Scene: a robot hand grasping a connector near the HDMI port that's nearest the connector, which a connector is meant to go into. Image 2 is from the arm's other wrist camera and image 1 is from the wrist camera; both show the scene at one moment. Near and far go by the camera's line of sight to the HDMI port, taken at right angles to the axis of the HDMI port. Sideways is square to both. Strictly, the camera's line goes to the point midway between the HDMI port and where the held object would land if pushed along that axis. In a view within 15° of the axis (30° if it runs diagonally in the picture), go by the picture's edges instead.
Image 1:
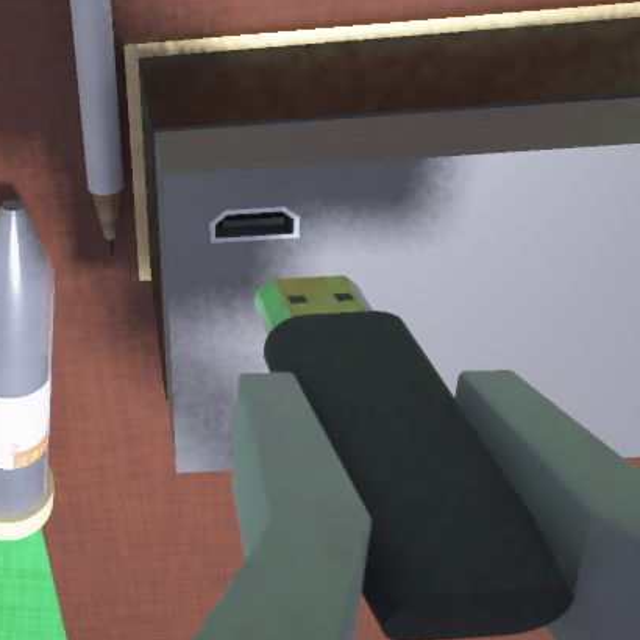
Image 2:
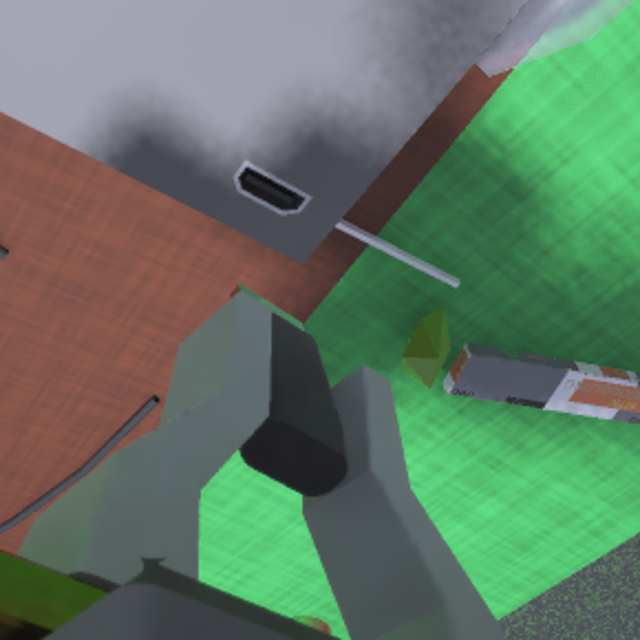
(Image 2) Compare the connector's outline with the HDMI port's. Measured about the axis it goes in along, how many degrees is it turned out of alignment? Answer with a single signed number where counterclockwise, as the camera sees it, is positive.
-4.6 degrees
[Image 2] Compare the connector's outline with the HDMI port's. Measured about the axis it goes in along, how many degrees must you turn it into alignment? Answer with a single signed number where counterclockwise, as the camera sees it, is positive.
+4.6 degrees
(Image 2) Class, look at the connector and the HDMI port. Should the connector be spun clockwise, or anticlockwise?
anticlockwise
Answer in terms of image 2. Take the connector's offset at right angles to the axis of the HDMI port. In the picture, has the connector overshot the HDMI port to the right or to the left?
It has overshot to the left.
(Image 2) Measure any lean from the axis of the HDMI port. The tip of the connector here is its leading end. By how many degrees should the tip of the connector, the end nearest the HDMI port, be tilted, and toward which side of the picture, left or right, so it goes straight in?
2.1° to the right
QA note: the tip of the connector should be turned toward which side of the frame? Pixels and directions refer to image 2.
Right
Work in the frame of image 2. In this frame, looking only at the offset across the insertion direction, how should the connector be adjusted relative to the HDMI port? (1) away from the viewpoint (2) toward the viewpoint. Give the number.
2
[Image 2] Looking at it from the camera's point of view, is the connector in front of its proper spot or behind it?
behind
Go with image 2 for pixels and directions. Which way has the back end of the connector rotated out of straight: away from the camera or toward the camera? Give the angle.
Toward the camera, 9.4°
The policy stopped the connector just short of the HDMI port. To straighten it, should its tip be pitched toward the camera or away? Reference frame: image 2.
Its tip should be pitched toward the camera.
